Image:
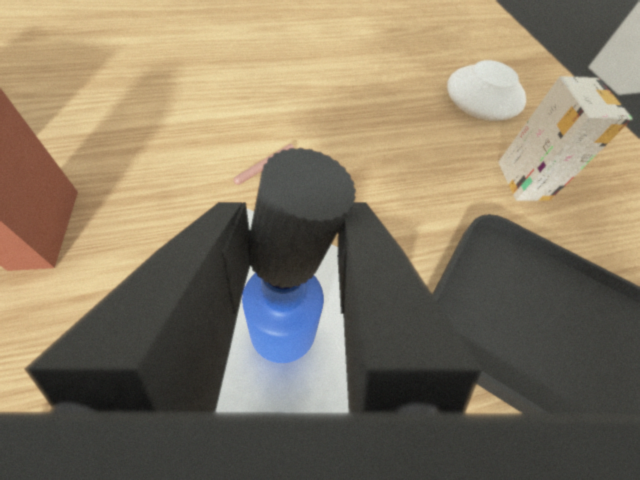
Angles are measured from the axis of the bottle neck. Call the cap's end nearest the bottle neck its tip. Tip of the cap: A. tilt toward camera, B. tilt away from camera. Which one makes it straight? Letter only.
B

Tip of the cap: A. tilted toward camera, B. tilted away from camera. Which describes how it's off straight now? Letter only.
A

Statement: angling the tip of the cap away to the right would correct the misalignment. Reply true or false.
true

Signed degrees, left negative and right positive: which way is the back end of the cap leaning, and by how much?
+10°
